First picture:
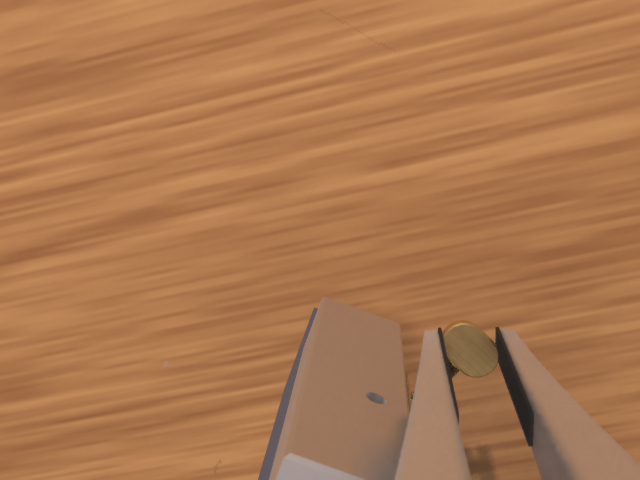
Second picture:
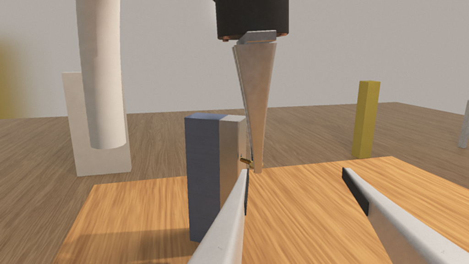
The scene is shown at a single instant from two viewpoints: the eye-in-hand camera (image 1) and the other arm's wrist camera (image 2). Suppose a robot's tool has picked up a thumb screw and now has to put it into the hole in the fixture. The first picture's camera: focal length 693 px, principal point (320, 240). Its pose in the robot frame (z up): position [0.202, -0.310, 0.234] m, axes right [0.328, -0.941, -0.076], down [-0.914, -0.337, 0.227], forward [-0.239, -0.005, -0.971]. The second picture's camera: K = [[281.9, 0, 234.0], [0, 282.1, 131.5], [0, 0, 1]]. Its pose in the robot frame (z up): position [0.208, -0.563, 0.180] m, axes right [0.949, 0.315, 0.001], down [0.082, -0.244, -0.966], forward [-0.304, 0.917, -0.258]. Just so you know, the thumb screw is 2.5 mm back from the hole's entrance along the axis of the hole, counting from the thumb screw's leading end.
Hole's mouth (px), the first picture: (375, 398)
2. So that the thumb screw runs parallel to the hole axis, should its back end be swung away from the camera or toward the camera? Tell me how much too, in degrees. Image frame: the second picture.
Away, 21°
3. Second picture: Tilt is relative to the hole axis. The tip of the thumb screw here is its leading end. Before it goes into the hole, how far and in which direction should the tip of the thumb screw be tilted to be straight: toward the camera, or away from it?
21° toward the camera
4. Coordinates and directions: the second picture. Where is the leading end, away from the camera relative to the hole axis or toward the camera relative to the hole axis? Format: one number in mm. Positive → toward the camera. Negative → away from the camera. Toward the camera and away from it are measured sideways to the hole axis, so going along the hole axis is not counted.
8
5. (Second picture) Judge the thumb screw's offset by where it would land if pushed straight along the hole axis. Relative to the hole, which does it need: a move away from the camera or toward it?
away
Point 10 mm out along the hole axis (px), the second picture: (251, 157)
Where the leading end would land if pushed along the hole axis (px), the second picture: (238, 158)
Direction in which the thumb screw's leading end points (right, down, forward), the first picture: [-0.68, 0.71, 0.16]
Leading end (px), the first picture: (414, 401)
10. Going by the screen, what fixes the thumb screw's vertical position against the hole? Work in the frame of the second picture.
Bring it higher
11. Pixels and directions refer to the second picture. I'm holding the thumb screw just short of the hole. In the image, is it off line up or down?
down
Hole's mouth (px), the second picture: (241, 156)
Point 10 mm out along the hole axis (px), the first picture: (392, 358)
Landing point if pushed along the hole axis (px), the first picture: (410, 411)
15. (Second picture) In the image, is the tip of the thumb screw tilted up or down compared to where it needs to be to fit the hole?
up
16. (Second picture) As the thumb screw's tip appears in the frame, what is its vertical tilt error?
Tip tilted up
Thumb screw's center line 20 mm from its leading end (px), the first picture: (480, 338)
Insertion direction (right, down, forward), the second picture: [-0.95, -0.08, 0.30]
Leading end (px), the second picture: (241, 159)
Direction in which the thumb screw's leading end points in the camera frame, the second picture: [-0.74, -0.23, 0.63]
